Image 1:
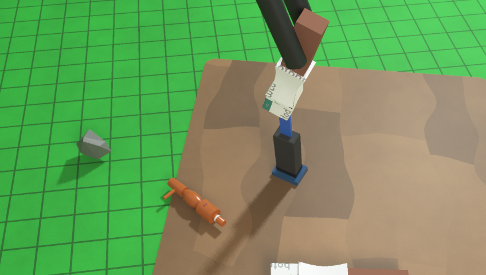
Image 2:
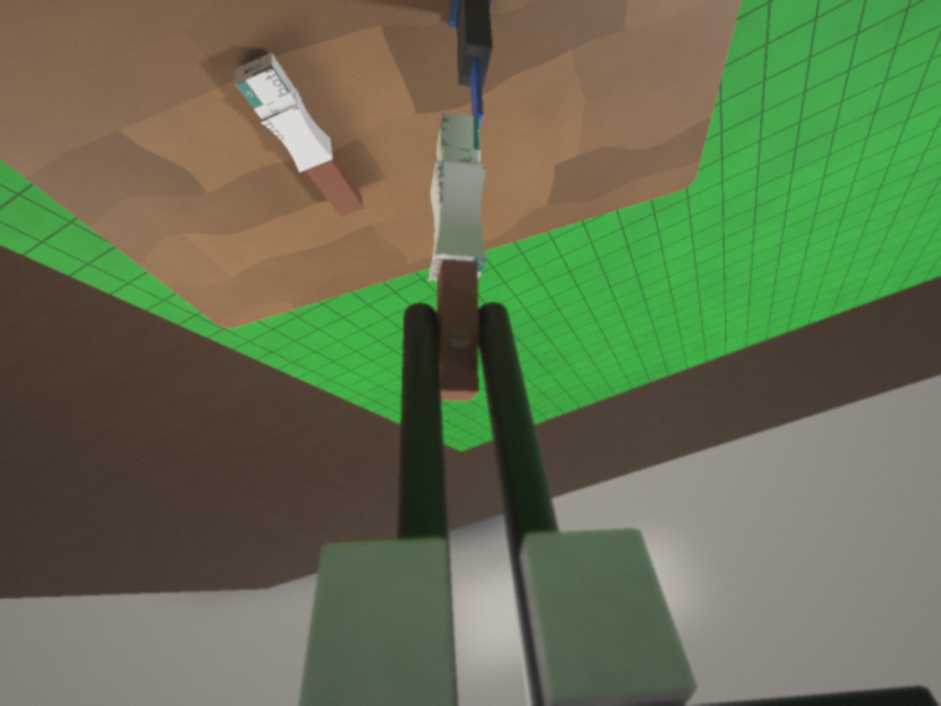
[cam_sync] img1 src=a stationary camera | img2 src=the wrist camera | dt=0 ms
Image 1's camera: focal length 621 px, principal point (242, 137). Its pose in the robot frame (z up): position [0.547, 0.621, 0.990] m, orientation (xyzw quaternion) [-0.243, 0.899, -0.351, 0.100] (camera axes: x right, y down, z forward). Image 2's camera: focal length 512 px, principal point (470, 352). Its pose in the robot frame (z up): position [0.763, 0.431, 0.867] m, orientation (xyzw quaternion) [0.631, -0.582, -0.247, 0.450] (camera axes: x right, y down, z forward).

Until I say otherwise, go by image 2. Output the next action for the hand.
Tilt the gripped attachment's tail end 16° towards the camera, pivoting on its leading end. Shift the gripped attachment 6.6 mm right and 1.4 mm away from the camera. Then guide it straight on.
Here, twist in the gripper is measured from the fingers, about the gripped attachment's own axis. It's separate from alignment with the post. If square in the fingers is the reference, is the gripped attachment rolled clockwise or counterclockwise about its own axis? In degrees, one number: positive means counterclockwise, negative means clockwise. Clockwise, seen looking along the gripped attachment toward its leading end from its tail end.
-5
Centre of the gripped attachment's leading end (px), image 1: (278, 107)
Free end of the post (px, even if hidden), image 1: (283, 104)
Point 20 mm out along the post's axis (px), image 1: (282, 84)
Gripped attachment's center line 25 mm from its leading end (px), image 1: (287, 85)
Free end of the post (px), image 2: (477, 125)
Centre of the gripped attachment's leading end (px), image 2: (457, 133)
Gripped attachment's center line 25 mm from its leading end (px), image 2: (456, 204)
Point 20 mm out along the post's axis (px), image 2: (480, 167)
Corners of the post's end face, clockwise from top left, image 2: (478, 115), (481, 116), (477, 134), (474, 134)
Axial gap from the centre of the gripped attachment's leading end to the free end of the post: 5.6 mm
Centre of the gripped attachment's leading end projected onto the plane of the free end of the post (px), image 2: (457, 122)
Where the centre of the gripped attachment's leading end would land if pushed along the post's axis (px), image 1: (278, 112)
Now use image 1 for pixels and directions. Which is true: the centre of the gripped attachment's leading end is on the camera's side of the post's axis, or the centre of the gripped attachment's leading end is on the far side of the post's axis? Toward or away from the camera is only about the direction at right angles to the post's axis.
Camera's side
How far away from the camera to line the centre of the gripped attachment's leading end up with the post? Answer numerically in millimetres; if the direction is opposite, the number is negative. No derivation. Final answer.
5.8
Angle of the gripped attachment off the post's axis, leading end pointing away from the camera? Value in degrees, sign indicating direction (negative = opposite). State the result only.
7
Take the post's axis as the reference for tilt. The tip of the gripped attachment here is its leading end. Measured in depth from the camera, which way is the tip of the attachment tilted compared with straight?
Away from the camera
